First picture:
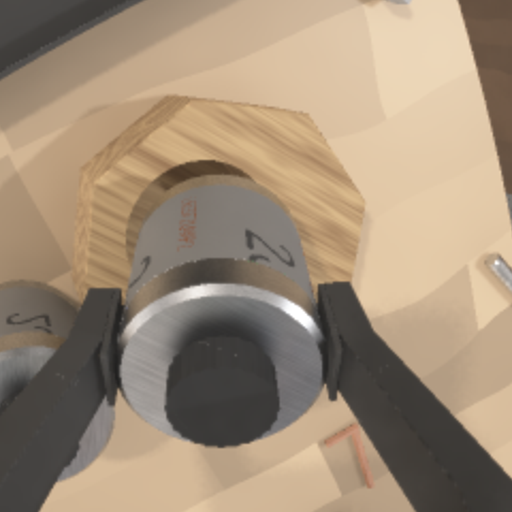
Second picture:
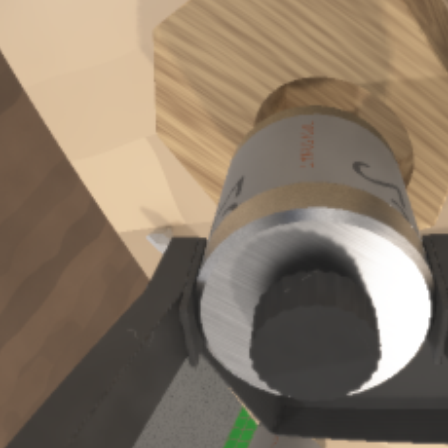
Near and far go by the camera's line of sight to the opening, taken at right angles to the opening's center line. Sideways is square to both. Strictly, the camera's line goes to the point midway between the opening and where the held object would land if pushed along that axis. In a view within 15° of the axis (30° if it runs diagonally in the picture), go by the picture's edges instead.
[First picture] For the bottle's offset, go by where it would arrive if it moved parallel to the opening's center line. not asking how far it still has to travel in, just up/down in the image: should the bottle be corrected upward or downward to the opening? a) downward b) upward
a

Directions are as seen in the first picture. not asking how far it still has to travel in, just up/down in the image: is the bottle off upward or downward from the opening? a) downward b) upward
b

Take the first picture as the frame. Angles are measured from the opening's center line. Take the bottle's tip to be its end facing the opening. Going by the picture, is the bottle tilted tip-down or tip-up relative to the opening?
tip-up

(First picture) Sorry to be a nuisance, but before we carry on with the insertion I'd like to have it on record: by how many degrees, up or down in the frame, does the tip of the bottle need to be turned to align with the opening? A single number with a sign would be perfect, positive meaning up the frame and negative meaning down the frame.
-13°

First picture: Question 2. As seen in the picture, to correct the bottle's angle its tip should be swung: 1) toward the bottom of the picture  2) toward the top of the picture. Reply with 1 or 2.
1

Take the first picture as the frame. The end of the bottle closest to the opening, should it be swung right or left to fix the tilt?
It should be swung left.
